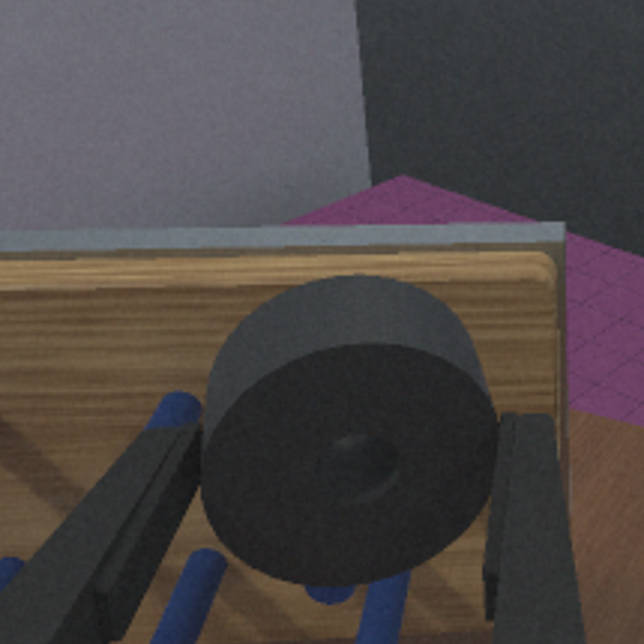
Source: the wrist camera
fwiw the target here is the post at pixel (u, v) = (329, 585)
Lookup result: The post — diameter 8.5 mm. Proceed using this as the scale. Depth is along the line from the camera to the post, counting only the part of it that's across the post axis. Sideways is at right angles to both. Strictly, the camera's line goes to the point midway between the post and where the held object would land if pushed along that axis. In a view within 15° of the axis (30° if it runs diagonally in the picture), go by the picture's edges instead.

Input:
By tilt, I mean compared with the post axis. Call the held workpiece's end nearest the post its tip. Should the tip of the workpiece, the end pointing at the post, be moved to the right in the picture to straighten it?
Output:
Yes
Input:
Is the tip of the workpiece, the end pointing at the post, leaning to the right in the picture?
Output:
No
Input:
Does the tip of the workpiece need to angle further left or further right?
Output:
Further right
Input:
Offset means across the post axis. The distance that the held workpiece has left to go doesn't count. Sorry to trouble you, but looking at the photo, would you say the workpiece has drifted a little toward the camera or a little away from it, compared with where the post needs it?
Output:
toward
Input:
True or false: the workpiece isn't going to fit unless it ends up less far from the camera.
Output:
False
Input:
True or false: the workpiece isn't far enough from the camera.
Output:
True
